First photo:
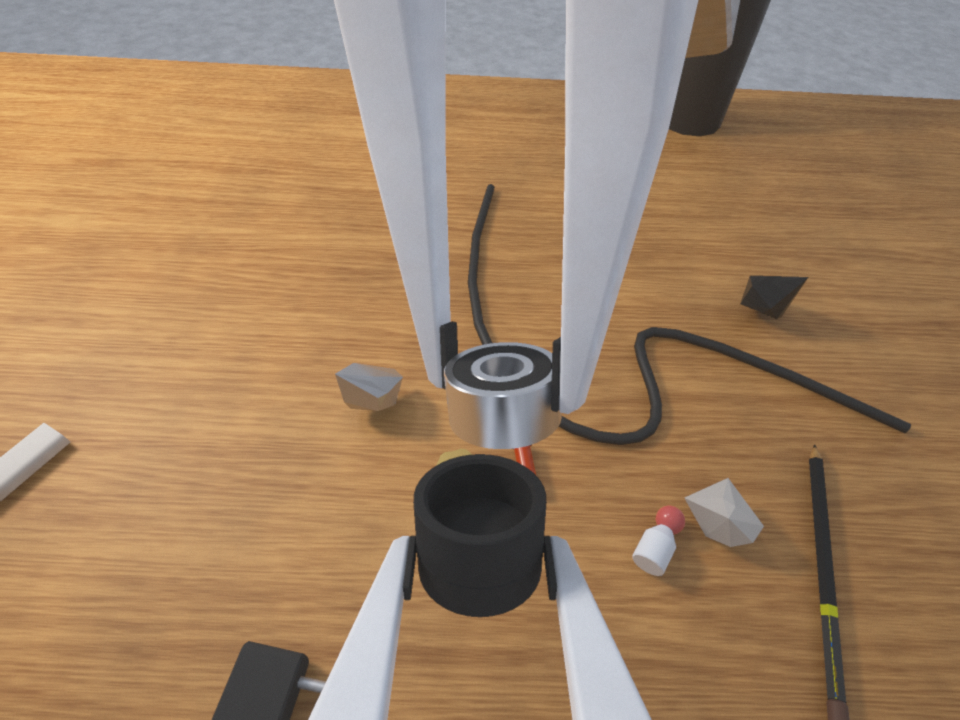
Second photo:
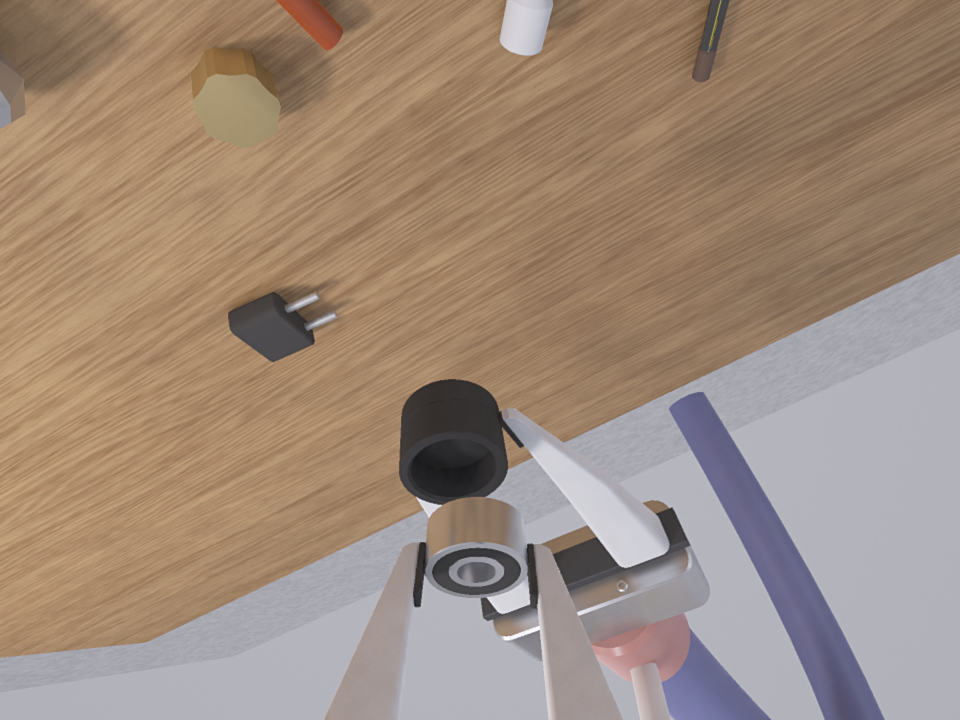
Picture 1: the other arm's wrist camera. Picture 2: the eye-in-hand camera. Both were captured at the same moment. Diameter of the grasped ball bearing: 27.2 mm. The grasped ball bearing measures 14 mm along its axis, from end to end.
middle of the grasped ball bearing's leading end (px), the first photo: (504, 415)
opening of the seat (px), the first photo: (480, 493)
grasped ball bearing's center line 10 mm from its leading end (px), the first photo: (502, 379)
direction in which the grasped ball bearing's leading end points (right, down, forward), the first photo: [0.07, 0.89, 0.44]
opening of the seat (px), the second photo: (454, 471)
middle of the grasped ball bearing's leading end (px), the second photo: (475, 526)
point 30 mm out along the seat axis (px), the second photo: (459, 555)
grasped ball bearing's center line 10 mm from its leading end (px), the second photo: (476, 559)
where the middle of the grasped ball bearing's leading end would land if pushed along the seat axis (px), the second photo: (469, 463)
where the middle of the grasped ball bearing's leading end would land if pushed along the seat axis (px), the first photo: (503, 492)
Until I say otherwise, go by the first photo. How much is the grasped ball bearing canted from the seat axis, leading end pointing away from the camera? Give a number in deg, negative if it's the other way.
0
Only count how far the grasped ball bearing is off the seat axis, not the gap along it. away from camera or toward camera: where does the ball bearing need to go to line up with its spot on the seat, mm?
toward camera, 0.7 mm
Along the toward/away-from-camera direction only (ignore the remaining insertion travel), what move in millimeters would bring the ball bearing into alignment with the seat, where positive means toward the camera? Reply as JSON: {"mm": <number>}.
{"mm": 0.7}
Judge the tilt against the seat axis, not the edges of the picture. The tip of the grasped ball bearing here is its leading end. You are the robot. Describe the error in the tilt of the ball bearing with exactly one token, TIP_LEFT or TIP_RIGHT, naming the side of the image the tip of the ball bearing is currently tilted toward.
TIP_RIGHT
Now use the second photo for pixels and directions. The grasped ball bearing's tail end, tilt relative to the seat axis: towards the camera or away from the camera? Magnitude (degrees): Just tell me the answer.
2 degrees away
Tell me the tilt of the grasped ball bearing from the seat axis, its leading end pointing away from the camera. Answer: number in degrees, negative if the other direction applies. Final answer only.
-2
